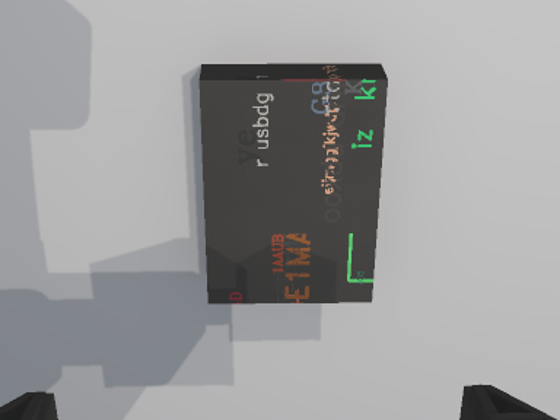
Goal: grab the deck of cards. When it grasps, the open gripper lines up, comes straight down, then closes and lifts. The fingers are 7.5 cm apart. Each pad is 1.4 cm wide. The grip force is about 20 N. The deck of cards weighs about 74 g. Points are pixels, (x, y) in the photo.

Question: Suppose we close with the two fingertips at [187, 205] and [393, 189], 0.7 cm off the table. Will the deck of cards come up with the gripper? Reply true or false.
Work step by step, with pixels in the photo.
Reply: Way in: clear.
The fingers overlap it by 1.0 cm from their tips.
Width at the pads: 6.2 cm
Once gripped, the pads press on it about 5° from head-on.
Weight: about 74 g
Center of mass: [290, 188], 0.5 cm horizontally from the middle of where it's gripped
The pads can hold that.
Answer: true
